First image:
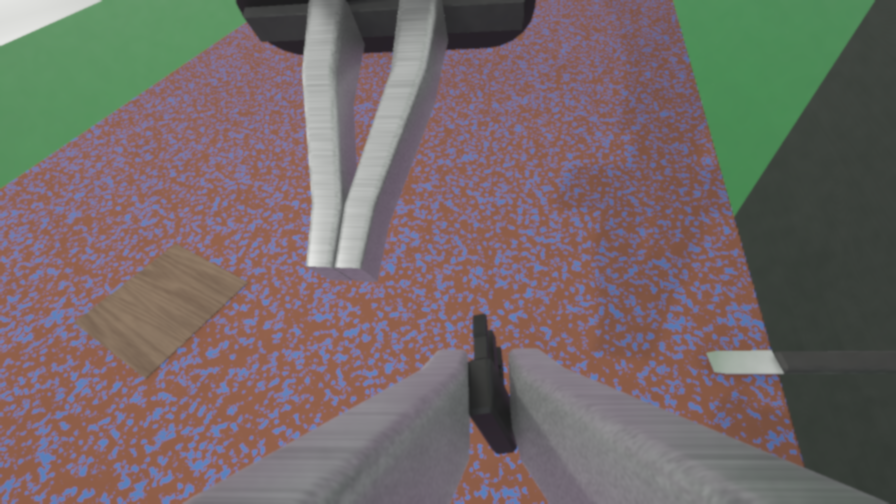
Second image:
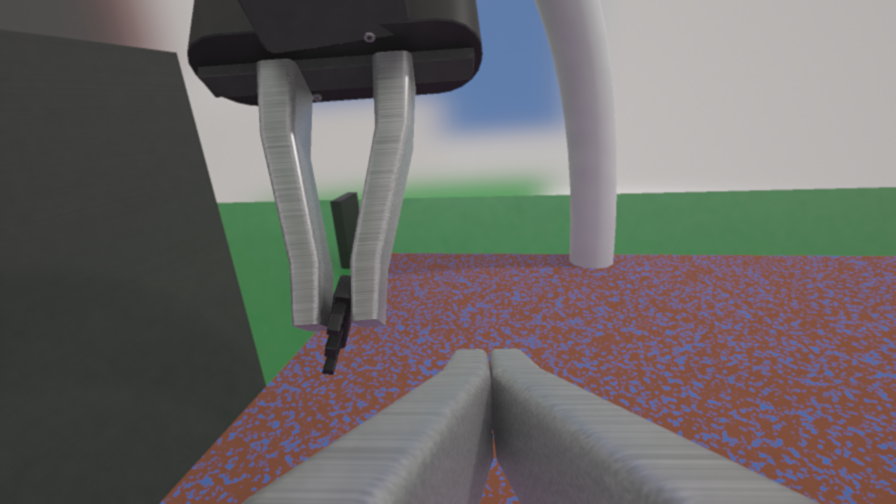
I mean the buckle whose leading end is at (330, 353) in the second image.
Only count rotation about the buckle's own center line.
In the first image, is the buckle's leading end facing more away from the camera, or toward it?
Away
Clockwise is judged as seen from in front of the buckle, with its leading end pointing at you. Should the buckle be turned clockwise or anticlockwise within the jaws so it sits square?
Anticlockwise
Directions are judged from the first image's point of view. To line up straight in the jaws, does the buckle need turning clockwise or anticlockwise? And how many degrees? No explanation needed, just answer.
Clockwise, 16°
